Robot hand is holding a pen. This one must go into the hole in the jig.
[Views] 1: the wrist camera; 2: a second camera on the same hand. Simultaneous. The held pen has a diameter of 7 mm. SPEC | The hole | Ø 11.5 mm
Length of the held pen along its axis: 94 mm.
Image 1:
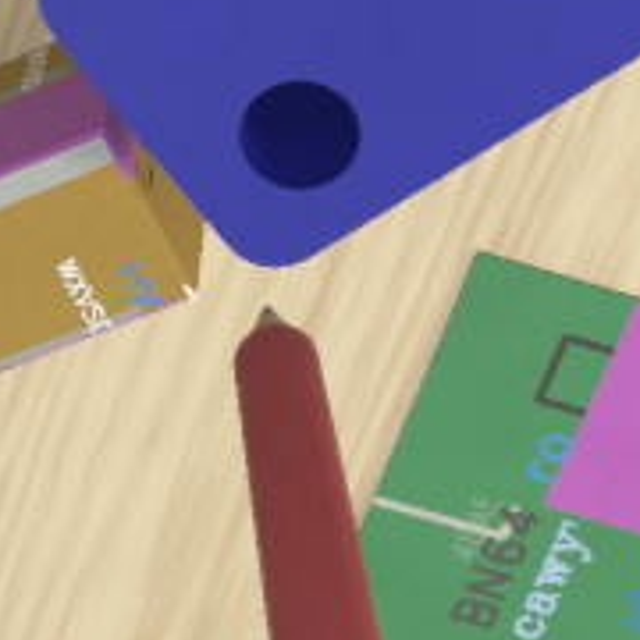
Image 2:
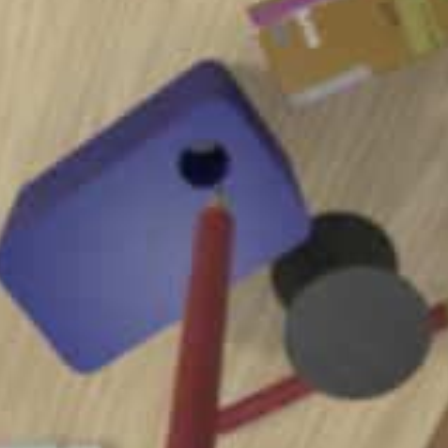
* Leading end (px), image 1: (266, 309)
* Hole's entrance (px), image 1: (299, 135)
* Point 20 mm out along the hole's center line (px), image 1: (295, 238)
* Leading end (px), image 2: (219, 188)
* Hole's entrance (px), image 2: (203, 164)
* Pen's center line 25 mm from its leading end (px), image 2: (212, 255)
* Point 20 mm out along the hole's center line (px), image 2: (206, 191)
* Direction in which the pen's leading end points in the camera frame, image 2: [0.16, -0.54, 0.83]
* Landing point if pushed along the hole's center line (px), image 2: (214, 151)
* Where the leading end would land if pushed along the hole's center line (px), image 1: (275, 163)
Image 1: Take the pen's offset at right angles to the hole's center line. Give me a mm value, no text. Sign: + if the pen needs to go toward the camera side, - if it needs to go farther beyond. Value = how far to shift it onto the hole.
3.0
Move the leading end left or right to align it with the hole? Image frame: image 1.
Right
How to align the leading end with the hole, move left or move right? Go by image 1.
Right
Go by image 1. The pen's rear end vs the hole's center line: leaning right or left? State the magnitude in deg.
5 degrees right
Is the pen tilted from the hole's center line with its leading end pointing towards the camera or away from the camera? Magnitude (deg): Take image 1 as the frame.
11 degrees away
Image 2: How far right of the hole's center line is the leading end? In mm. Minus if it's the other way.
2.7
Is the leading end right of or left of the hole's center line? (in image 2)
Right
